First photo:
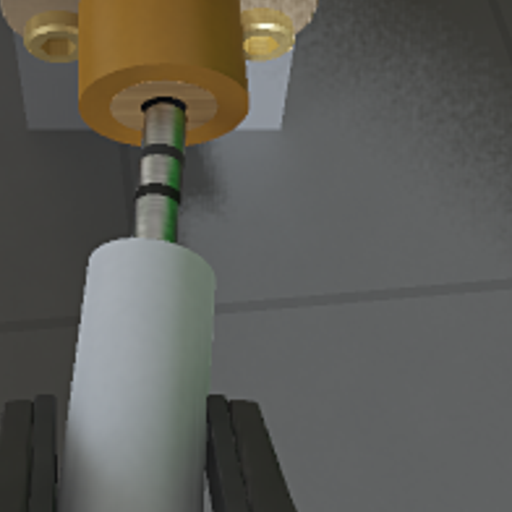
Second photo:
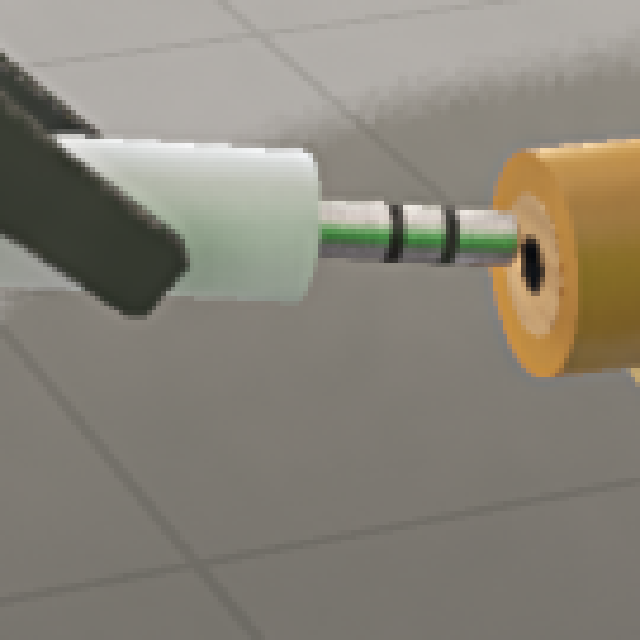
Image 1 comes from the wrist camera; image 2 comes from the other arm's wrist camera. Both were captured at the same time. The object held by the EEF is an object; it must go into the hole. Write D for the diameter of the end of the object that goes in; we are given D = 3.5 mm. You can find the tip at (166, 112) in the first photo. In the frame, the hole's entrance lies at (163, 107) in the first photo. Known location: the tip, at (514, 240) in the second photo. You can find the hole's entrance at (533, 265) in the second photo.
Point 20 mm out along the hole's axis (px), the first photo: (174, 357)
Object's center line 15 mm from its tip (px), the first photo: (150, 285)
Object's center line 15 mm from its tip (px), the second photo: (284, 226)
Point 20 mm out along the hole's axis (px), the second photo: (232, 300)
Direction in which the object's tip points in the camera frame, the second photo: [0.98, 0.03, 0.21]
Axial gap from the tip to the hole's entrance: 1.5 mm
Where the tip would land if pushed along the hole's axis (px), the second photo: (536, 238)
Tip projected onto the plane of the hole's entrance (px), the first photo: (165, 96)
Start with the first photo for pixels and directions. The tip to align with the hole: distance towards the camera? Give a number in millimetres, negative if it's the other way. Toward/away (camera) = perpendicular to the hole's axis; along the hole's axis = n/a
-1.9
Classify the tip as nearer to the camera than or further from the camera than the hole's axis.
Nearer
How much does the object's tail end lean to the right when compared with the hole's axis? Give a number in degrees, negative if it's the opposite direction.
-7
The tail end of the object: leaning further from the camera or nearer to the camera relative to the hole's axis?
Nearer
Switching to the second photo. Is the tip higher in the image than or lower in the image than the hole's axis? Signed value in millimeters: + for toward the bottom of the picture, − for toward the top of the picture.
-1.6
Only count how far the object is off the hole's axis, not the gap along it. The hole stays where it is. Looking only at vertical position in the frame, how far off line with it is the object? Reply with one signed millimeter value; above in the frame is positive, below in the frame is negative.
+1.6 mm
